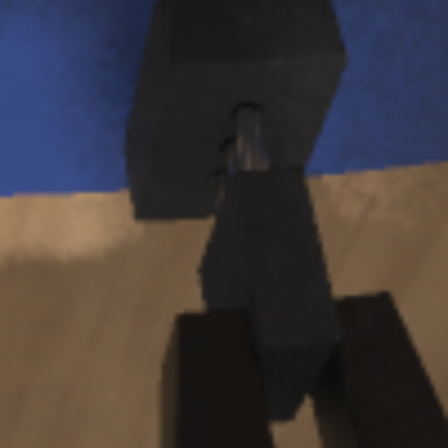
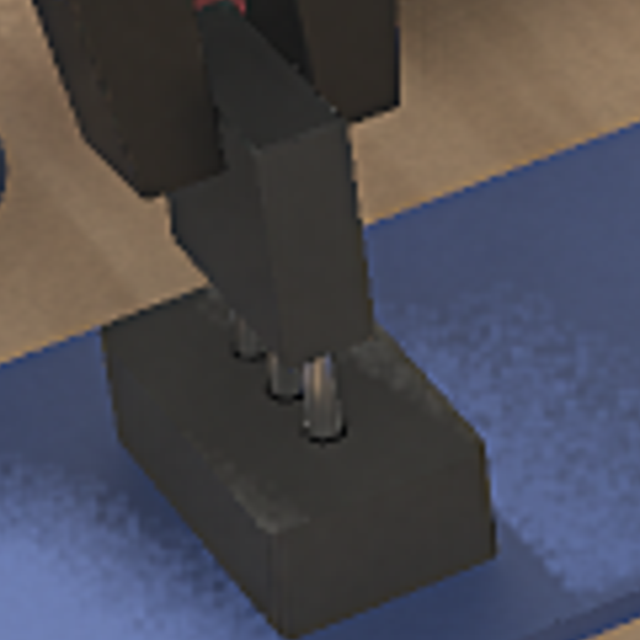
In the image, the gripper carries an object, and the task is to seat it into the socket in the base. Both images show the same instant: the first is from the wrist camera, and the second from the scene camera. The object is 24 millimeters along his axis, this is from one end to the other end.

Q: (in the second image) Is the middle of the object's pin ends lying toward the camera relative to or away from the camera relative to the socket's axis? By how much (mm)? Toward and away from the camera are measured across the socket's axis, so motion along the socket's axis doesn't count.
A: 0.2 mm toward
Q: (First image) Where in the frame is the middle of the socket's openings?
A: [235, 144]
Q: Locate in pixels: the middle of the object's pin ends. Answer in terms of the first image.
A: [234, 147]
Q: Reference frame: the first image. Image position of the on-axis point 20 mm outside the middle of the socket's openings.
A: [274, 342]
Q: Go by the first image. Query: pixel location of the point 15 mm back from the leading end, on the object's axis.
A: [262, 293]
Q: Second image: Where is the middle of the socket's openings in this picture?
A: [289, 387]
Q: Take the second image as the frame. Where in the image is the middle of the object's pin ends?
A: [288, 387]
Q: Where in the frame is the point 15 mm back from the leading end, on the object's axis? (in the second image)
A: [259, 192]
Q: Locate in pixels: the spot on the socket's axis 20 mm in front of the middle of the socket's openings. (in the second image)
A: [251, 125]
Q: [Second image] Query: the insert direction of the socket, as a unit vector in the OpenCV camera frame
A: [0.04, 0.79, 0.61]
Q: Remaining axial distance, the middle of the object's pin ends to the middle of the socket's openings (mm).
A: 0.2 mm
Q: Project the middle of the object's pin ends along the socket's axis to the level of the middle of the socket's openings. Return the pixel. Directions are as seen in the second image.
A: [288, 389]
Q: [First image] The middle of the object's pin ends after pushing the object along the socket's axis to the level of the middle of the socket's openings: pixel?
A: [233, 146]
